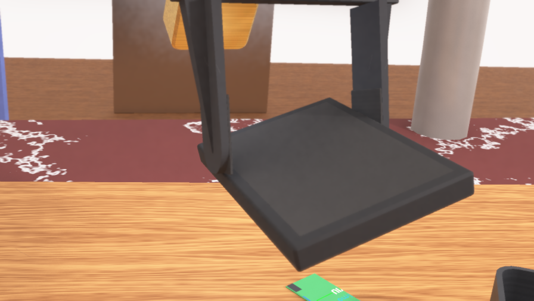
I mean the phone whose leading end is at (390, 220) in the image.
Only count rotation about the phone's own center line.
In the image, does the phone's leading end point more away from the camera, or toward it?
Toward
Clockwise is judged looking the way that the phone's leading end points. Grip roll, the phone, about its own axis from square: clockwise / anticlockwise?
Clockwise
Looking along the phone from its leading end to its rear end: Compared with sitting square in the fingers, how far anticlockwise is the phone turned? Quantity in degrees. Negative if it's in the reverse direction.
+16
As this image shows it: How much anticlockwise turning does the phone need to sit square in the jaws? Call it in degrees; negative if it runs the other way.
-16
